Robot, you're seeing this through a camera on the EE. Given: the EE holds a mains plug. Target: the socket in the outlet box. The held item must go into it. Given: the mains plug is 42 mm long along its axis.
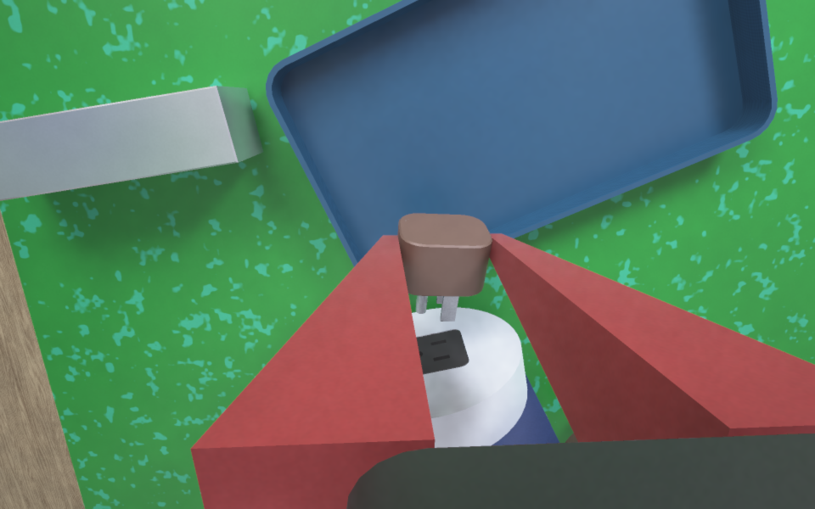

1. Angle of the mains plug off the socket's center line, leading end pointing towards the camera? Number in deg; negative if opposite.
-11.0
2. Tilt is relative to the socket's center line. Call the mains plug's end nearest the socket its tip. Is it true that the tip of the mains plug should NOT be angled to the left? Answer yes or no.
yes
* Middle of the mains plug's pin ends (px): (433, 311)
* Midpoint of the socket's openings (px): (429, 352)
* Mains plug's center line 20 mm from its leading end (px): (438, 274)
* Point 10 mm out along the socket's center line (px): (424, 333)
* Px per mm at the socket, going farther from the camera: 1.2
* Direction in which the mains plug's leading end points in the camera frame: [-0.07, 0.86, 0.50]
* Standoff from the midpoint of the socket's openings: 20 mm
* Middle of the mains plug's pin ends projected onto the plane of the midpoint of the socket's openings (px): (441, 349)
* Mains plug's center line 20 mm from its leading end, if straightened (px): (424, 271)
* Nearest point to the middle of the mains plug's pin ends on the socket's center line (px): (420, 314)
